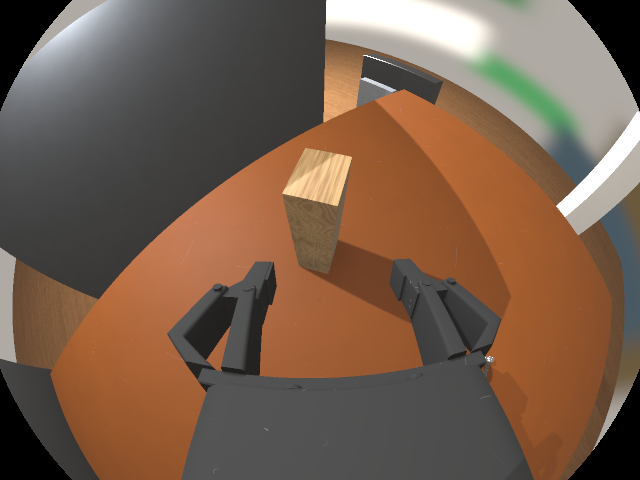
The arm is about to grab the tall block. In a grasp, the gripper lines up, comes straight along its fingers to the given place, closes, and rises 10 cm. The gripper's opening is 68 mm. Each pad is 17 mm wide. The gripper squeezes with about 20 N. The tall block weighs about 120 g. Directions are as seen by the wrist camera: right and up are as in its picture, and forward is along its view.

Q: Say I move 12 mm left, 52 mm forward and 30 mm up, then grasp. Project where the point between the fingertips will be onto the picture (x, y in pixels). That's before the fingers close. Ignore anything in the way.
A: (314, 227)

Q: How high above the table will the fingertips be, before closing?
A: 78 mm

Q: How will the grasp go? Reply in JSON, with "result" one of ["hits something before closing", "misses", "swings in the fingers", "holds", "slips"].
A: {"result": "holds"}
